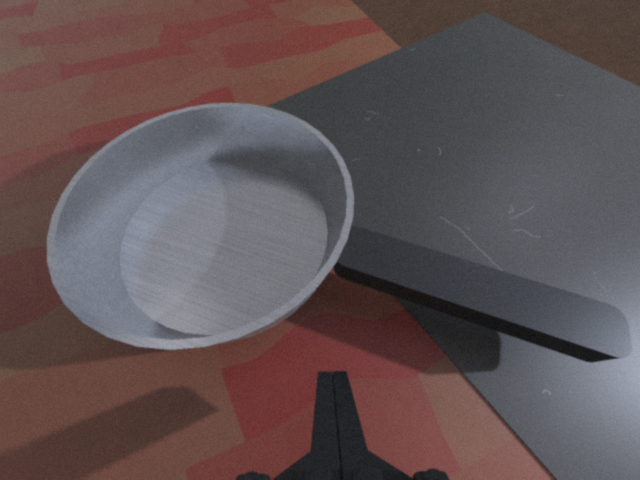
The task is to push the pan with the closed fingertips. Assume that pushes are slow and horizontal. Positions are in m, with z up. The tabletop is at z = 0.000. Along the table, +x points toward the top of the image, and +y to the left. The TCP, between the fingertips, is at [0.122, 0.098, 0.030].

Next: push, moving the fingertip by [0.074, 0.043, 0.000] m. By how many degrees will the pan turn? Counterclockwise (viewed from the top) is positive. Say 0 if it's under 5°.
0

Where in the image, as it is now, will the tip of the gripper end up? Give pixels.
[242, 220]
